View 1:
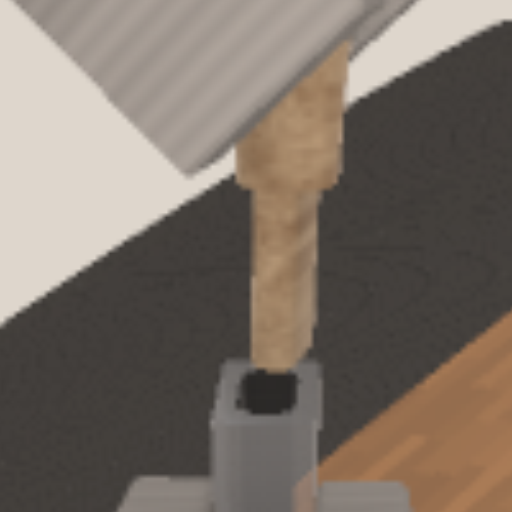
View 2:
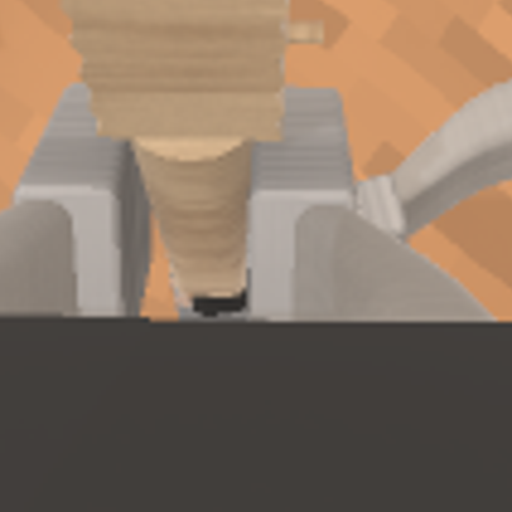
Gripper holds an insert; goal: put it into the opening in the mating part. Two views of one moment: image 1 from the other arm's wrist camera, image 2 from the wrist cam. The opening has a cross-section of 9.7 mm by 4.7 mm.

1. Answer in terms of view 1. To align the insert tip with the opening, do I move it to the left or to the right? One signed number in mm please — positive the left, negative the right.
1

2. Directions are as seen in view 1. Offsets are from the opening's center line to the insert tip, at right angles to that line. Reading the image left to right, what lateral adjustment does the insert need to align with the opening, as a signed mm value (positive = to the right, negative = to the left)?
-1 mm

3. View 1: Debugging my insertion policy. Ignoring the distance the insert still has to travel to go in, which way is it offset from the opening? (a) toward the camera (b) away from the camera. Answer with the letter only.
b

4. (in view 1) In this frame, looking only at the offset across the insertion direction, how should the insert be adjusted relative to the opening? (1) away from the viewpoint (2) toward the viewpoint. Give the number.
2

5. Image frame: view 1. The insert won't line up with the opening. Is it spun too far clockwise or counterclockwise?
It's spun 14° too far clockwise.

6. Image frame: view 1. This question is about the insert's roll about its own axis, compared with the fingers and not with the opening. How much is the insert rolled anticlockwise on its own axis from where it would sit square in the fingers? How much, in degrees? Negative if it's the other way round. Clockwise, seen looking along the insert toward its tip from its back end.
0

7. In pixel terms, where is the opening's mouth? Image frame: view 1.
[267, 390]

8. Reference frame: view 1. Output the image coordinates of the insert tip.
[282, 352]

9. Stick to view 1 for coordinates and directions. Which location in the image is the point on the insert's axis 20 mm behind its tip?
[289, 135]

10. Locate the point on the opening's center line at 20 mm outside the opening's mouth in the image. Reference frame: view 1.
[267, 172]

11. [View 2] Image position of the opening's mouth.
[230, 292]

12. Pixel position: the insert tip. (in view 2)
[209, 280]

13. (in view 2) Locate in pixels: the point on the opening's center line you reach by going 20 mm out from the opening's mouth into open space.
[227, 239]

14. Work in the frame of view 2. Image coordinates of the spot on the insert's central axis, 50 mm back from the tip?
[188, 85]

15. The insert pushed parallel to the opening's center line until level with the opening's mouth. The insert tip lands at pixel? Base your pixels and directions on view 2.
[210, 287]

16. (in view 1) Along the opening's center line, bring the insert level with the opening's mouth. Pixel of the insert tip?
[282, 380]
